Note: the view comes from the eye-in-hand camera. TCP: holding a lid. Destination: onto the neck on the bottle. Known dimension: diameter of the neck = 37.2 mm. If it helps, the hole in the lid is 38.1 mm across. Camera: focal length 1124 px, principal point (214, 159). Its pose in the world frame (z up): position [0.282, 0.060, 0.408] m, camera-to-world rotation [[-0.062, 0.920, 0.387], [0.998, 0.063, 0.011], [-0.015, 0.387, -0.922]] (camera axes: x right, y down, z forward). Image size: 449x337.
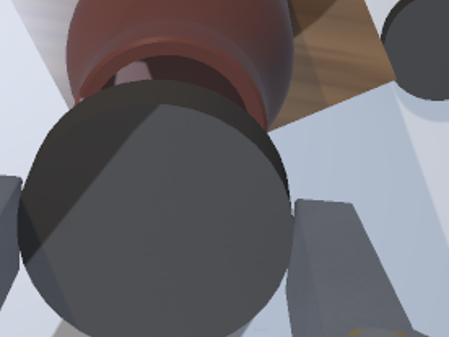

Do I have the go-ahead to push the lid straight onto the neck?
Yes. It's lined up and straight, so guide it straight on.
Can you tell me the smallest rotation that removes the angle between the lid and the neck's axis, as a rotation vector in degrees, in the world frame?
[0, 0, 0]
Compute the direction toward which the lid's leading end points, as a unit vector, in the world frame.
[0.00, 0.00, -1.00]
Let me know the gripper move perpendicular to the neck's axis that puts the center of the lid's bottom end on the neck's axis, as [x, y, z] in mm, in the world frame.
[0.0, 0.1, 0.0]
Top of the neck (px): (169, 132)
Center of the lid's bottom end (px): (159, 202)
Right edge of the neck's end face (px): (262, 145)
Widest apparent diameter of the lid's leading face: 260 px
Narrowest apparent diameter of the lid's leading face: 235 px
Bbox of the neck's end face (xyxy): [75, 41, 264, 217]
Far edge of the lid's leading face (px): (143, 314)
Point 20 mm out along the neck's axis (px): (163, 174)
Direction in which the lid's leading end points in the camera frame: [0.01, -0.39, 0.92]
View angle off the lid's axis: 25°
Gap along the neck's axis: 31 mm
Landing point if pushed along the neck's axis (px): (169, 132)
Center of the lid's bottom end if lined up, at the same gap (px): (159, 202)
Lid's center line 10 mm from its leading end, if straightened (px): (155, 229)
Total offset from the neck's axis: 0 mm
